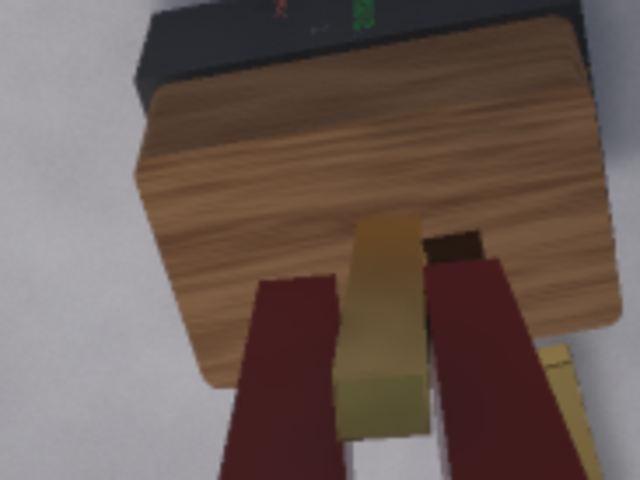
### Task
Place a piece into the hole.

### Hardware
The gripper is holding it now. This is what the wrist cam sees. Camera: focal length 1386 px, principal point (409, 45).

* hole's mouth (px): (454, 252)
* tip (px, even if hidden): (390, 238)
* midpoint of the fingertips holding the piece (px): (384, 322)
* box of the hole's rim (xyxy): [420, 229, 486, 274]
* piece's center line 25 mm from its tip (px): (388, 291)
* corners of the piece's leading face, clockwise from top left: (362, 221), (416, 217), (419, 255), (365, 259)
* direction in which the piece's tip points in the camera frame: [0.00, -0.08, 1.00]
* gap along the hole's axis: 15.1 mm
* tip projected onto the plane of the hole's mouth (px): (388, 167)
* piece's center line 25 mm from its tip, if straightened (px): (395, 384)
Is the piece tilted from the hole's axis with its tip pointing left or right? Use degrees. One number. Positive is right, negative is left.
0.1
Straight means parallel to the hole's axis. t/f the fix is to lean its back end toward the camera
false
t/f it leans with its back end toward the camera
true
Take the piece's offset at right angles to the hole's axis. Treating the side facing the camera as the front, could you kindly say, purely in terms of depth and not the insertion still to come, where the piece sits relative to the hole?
In front of it
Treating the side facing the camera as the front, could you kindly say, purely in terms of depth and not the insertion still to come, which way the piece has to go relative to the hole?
Toward the back
